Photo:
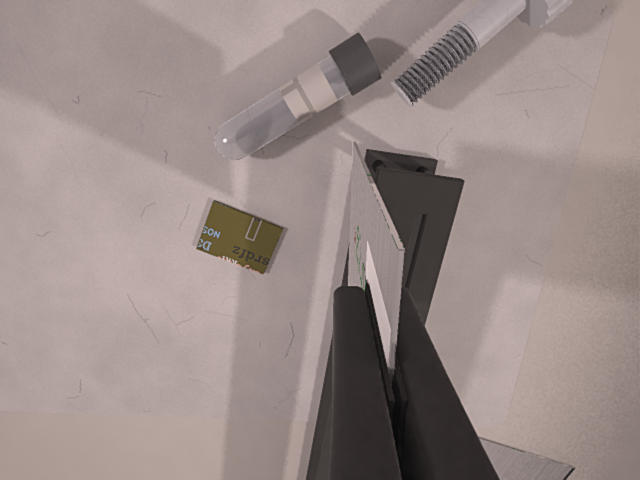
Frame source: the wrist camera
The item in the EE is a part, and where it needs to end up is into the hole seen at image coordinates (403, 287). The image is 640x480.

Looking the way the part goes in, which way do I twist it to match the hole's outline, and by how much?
Clockwise, 8°
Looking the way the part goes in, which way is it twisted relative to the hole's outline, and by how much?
Counterclockwise, 8°
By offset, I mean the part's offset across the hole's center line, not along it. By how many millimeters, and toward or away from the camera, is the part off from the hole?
30.5 mm toward the camera.
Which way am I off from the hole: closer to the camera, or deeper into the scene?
Closer to the camera.
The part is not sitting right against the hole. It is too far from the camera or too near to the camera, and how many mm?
Too near to the camera, by 30.5 mm.
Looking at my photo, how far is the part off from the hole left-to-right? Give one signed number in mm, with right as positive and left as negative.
-10.5 mm
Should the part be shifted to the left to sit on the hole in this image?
No
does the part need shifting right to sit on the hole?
yes
